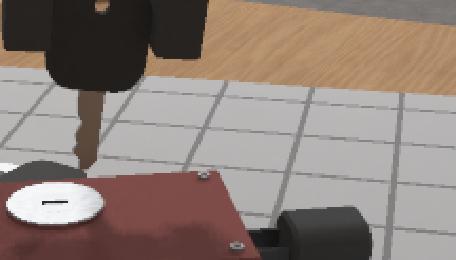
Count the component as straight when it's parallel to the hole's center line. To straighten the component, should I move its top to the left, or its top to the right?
Top to the left

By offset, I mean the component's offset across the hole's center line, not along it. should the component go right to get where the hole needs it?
no

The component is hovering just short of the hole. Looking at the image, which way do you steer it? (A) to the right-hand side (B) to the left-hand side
B
